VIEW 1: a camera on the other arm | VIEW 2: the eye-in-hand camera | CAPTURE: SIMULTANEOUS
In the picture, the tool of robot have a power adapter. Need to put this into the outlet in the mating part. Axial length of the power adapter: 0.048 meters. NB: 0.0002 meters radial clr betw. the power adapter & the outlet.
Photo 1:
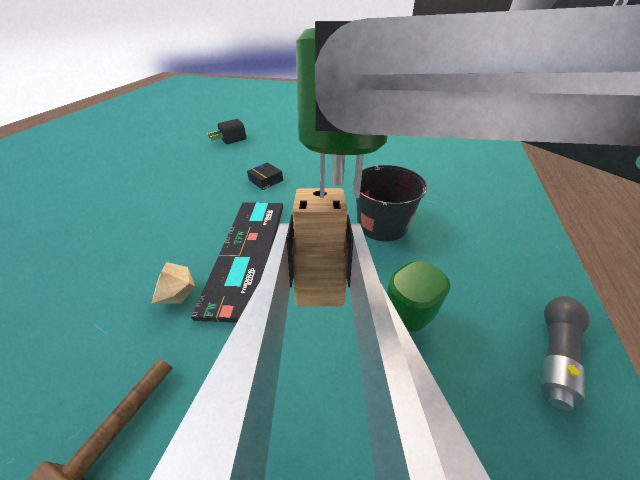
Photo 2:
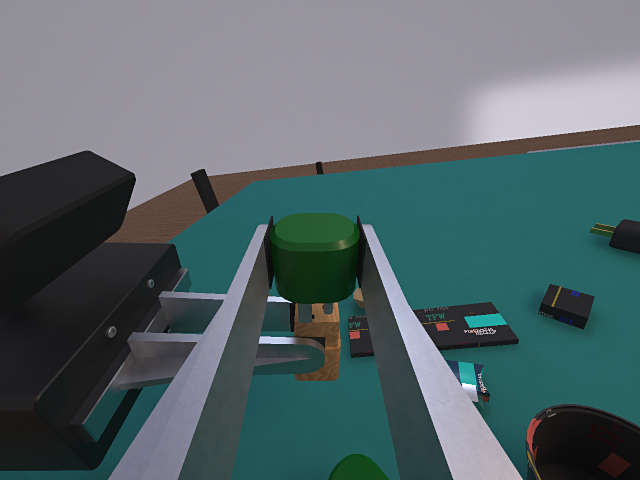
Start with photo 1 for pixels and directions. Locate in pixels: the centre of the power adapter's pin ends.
(338, 189)

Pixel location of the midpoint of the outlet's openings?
(319, 199)

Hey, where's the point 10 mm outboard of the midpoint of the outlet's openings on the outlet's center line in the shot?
(319, 174)

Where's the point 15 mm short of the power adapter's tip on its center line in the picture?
(340, 150)

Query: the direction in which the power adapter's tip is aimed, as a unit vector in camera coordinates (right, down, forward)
[-0.01, 0.84, 0.55]

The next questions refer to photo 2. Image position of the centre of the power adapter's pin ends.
(316, 311)

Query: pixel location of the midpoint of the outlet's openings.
(316, 307)

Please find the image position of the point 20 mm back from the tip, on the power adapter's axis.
(315, 280)

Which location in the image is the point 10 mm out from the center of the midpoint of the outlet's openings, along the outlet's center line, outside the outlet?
(316, 292)

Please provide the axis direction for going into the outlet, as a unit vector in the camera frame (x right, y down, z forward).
[-0.01, 0.86, 0.51]

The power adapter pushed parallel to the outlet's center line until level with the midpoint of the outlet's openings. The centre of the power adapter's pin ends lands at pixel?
(316, 317)

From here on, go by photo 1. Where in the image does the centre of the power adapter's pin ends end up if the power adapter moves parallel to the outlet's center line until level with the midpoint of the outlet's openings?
(337, 199)

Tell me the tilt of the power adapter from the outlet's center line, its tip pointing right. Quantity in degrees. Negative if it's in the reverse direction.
-1

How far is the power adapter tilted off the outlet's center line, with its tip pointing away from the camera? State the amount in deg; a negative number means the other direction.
1

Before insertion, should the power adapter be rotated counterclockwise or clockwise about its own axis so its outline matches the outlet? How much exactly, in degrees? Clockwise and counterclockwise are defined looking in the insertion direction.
0 deg

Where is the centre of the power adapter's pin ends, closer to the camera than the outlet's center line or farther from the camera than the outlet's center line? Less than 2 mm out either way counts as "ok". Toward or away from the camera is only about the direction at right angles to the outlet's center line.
ok

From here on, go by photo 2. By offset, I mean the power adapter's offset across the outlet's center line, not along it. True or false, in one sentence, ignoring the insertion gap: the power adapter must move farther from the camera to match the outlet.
True, it must move farther from the camera.
